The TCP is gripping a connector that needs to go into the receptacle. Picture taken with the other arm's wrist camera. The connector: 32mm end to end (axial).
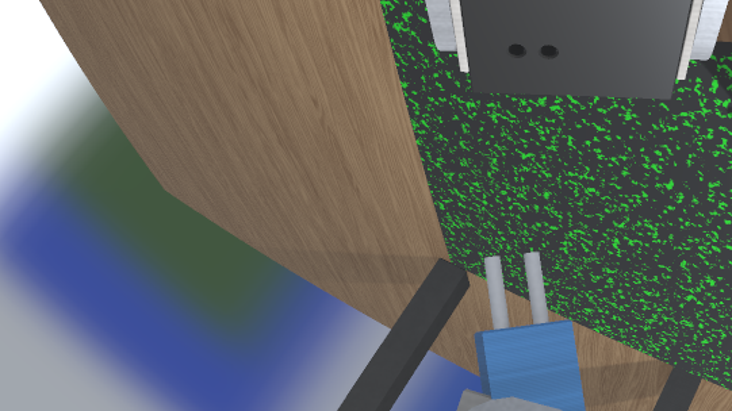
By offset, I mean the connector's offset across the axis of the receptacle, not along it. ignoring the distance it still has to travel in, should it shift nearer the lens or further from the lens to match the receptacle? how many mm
further from the lens, 3 mm

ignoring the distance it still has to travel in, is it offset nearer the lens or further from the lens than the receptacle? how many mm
nearer the lens, 3 mm

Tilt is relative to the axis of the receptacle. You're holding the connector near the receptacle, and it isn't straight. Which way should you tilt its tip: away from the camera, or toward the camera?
away

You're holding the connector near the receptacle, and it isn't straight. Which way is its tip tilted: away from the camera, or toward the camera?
toward

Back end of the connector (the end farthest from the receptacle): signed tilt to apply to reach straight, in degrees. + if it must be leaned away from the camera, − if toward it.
-20°

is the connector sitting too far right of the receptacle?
no

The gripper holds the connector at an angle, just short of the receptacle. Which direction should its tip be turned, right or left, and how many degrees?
Right, 12 degrees
